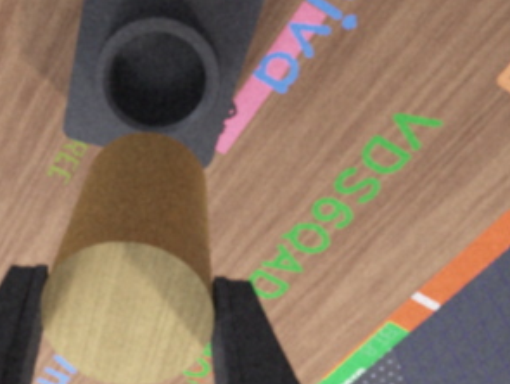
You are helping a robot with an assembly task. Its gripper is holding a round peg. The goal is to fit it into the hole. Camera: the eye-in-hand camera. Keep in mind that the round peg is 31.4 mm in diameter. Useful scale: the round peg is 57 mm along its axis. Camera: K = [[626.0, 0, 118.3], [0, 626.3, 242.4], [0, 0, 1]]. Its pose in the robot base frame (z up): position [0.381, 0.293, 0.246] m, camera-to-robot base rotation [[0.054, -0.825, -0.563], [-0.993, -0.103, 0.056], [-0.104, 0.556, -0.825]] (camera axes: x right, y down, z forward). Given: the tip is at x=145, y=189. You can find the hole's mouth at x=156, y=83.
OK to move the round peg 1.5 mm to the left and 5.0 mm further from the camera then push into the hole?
No. That move goes the wrong way. Tilt the round peg's tail end 5 degrees further from the camera, pivoting on its tip. Move the round peg 1.5 mm to the left and 5.0 mm nearer to the camera. Then slide it straight in.
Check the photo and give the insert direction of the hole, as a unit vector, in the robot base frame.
[0.00, 0.00, -1.00]
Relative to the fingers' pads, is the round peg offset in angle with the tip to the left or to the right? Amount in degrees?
3 degrees right
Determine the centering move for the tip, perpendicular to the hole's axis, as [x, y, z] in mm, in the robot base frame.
[5.1, 1.3, 0.0]
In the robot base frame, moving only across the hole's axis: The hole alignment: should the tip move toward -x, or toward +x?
+x
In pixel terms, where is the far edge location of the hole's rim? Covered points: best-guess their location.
x=149, y=128
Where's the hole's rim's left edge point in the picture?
x=107, y=76
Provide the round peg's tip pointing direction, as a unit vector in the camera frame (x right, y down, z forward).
[0.10, -0.48, 0.87]
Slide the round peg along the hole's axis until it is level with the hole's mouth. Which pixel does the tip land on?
x=158, y=97
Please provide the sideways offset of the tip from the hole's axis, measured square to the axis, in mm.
5.2
